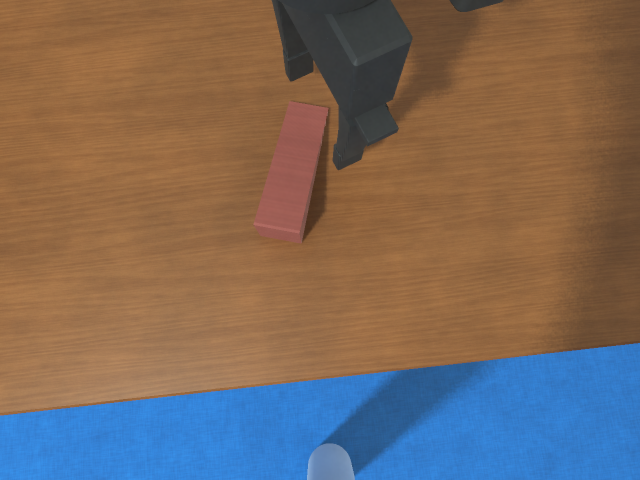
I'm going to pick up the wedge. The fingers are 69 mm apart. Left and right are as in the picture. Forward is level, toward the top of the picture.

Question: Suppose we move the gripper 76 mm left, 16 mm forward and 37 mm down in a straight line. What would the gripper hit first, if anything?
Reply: The wedge
